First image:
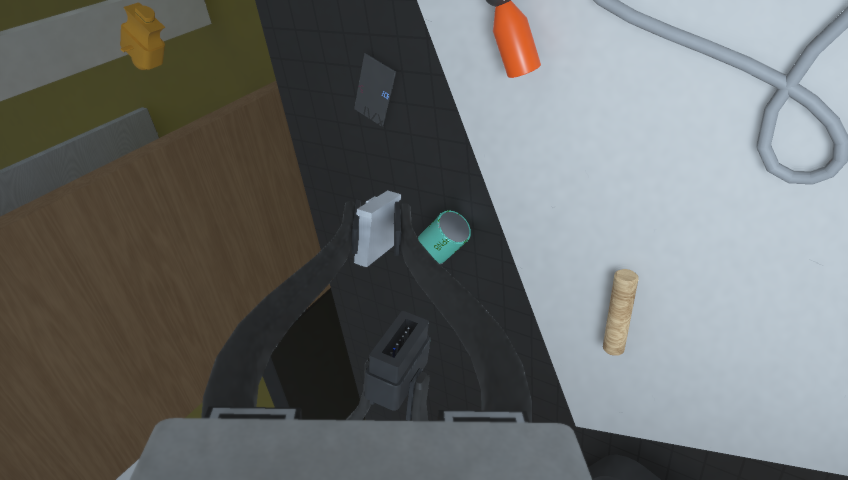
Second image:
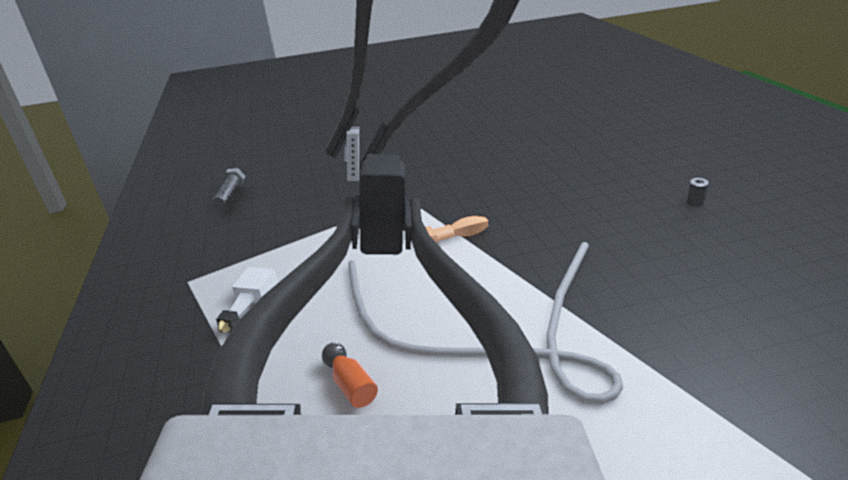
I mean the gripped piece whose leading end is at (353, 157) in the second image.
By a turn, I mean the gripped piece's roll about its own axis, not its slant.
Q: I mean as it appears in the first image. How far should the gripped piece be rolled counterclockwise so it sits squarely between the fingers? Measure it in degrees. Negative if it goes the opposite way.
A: 27
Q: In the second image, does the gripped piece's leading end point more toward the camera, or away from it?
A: Toward
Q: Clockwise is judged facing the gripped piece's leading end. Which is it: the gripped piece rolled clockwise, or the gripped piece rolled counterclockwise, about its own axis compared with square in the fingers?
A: Counterclockwise
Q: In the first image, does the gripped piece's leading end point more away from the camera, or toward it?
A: Away
